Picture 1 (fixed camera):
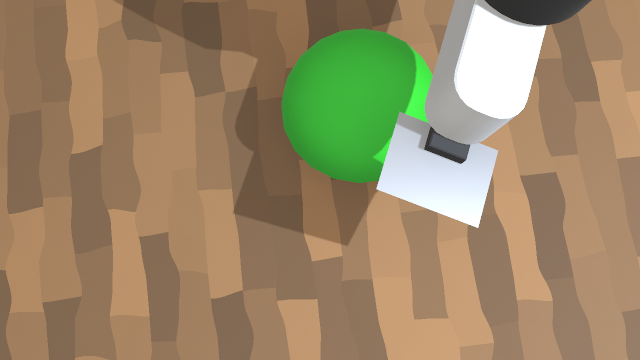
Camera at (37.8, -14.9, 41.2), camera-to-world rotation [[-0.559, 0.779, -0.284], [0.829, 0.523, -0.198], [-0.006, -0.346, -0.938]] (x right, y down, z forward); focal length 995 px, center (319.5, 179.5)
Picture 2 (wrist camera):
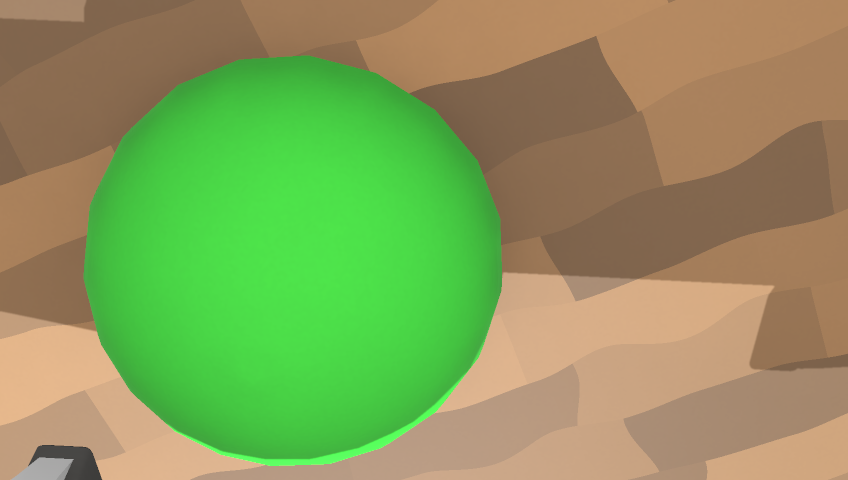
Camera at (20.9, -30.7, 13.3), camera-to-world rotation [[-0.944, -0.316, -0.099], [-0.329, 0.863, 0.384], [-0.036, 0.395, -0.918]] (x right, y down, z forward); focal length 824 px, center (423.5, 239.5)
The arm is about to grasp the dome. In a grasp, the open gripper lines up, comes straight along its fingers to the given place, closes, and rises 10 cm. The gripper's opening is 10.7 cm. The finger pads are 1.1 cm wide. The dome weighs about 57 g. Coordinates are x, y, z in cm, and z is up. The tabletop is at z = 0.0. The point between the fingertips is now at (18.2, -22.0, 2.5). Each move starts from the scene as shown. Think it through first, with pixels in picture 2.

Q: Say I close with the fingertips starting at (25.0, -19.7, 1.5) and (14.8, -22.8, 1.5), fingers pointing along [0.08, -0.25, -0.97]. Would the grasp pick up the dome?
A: Open fingertips: (23, 440) and (629, 472)
Their height above the table: 1.5 cm
Way in: clear.
The fingers overlap it by 0.6 cm from their tips.
They only catch its edge, so the first finger pushes it aside.
Answer: No

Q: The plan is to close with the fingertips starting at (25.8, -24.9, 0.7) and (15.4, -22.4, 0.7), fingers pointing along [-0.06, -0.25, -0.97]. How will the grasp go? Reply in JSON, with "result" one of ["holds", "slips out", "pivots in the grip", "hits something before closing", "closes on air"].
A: Open fingertips: (50, 141) and (583, 450)
Their height above the table: 0.7 cm
Way in: clear.
The fingers overlap it by 2.9 cm from their tips.
Width at the pads: 6.9 cm
Once gripped, the pads press on it about 15° from head-on.
Weight: about 57 g
Center of mass: (286, 292)
The pads can hold that.
Answer: {"result": "holds"}
